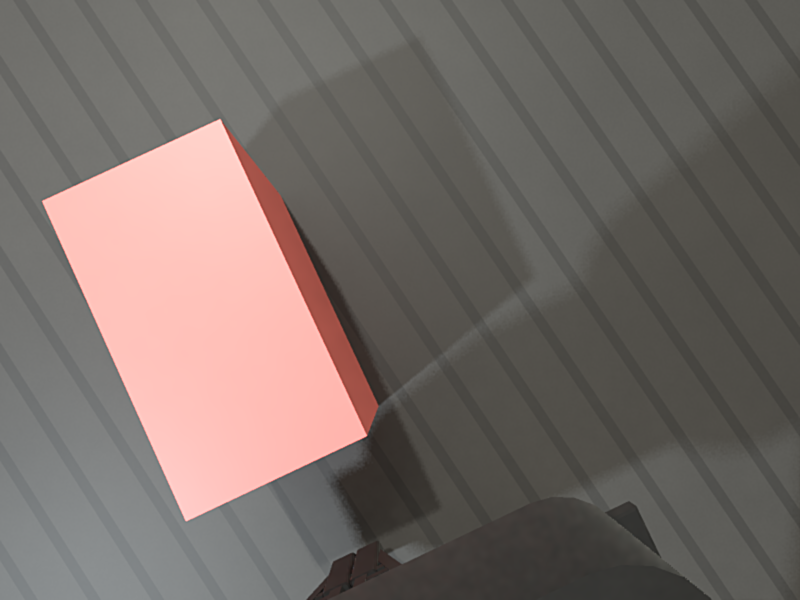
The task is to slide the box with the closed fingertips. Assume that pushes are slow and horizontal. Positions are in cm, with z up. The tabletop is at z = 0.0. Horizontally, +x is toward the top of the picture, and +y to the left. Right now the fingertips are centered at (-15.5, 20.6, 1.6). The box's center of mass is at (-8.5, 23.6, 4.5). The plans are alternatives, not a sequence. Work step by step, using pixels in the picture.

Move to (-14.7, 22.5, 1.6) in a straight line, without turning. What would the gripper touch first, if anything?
Path of the gripper's tip: (361, 565) to (297, 537)
Height above the table: 1.6 cm to 1.6 cm
Nothing is in the way.
Answer: Nothing

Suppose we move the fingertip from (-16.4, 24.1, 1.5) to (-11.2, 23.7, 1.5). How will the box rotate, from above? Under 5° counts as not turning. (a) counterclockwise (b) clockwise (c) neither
Center of mass: (243, 323)
Path: (243, 597) to (257, 418)
Looking along the push, its line passes 0.1 cm right of the center of mass.
That leaves almost no lever to turn it.
Answer: c

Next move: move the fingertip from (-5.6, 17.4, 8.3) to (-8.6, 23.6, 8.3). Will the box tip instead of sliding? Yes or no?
Center of mass: (243, 323)
Path: (498, 185) to (211, 319)
The push is 8.3 cm up, and the edge of the base is 2.0 cm past the center of mass.
Tipping takes table friction over about 0.2, and most tables have more.
Answer: Yes
